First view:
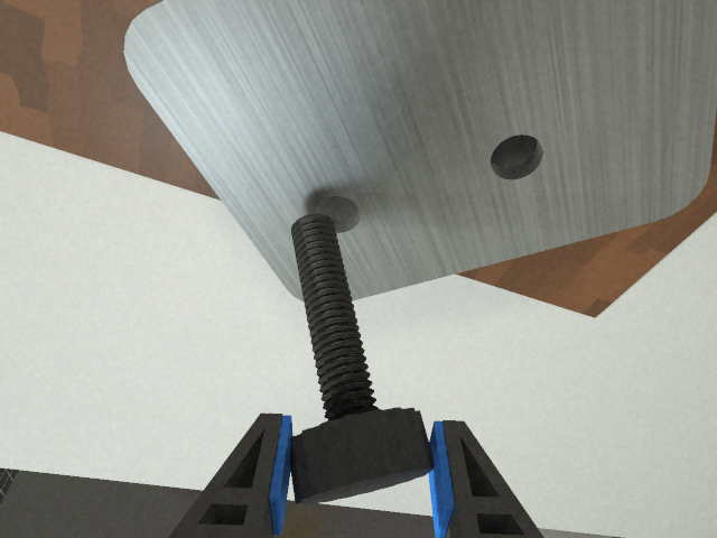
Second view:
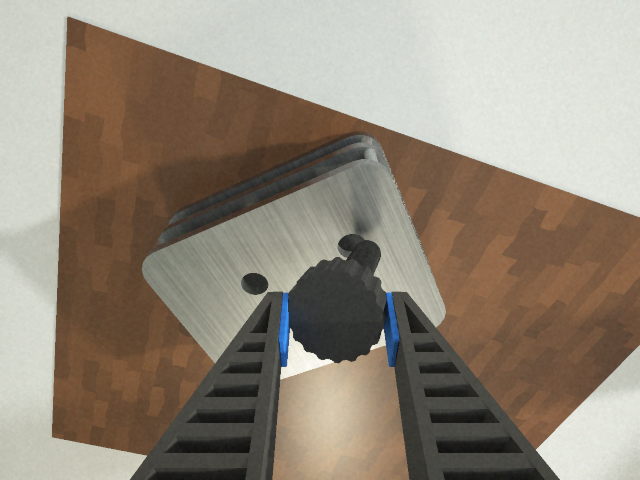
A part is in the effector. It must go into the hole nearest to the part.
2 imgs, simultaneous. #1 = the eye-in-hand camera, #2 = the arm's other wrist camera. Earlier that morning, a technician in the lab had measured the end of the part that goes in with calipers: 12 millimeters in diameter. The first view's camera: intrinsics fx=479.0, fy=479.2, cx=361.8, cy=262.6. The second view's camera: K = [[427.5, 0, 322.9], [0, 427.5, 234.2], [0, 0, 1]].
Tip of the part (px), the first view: [312, 226]
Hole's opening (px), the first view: [337, 215]
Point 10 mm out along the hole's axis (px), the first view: [335, 238]
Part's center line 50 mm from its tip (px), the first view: [351, 413]
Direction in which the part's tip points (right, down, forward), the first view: [-0.22, -0.85, 0.49]
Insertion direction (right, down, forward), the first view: [0.02, -0.68, 0.73]
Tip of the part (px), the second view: [367, 252]
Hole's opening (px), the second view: [352, 246]
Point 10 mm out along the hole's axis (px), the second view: [353, 259]
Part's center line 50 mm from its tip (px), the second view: [343, 297]
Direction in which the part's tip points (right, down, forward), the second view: [0.25, -0.24, 0.94]
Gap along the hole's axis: 5 mm
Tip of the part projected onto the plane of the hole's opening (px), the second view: [366, 246]
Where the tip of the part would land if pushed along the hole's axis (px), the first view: [314, 214]
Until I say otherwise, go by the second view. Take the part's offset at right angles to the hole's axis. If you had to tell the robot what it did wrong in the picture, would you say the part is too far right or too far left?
I'd say it's too far right.
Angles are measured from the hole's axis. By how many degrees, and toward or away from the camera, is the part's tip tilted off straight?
18 degrees, away from the camera.
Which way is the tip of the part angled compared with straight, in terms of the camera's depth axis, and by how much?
Away from the camera, 18°
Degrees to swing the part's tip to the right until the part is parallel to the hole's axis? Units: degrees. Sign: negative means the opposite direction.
-12
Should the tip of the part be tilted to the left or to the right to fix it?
The tip should be tilted to the left.
